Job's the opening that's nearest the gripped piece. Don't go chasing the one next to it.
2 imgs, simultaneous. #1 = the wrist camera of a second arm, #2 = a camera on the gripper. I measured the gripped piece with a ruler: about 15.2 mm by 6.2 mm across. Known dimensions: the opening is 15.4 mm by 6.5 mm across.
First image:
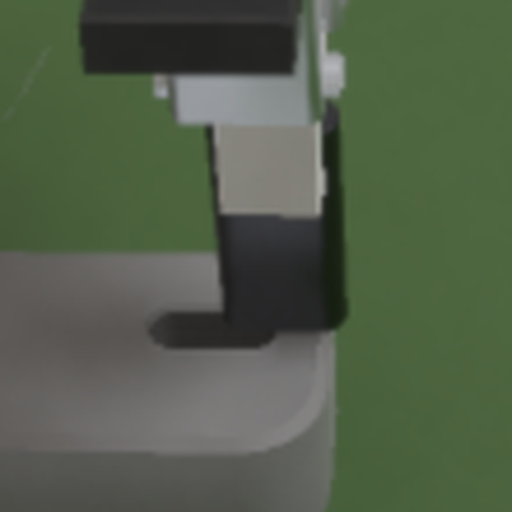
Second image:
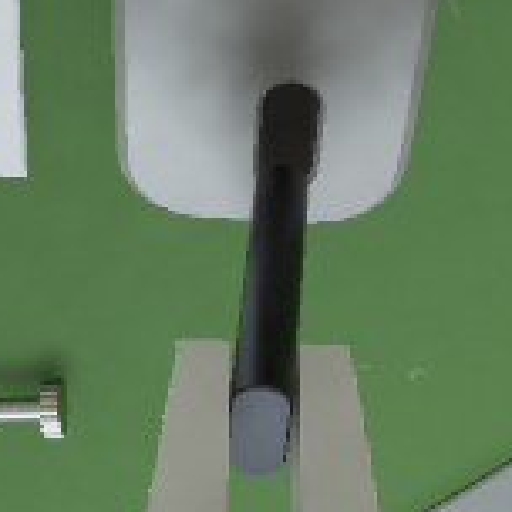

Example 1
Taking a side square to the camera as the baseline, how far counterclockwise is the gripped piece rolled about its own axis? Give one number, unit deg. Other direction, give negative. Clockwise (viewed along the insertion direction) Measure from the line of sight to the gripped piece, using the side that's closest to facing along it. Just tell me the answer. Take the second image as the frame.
-0.2
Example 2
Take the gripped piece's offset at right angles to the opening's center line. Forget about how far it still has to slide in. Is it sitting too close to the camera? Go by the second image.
No
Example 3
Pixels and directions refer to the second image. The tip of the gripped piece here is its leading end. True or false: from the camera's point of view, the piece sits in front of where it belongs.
False
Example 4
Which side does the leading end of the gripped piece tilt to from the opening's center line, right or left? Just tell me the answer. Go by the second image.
right
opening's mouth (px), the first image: (212, 326)
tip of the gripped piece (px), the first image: (285, 314)
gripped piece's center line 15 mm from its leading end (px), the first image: (279, 227)
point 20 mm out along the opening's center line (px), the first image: (202, 202)
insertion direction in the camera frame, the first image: [0.05, 0.68, 0.73]
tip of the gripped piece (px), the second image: (279, 211)
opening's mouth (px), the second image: (288, 139)
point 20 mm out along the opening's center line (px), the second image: (291, 261)
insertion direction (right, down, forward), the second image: [0.01, -0.81, 0.59]
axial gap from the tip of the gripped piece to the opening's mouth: 2.6 mm
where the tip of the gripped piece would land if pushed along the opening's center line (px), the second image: (278, 196)
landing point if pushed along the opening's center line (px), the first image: (286, 330)
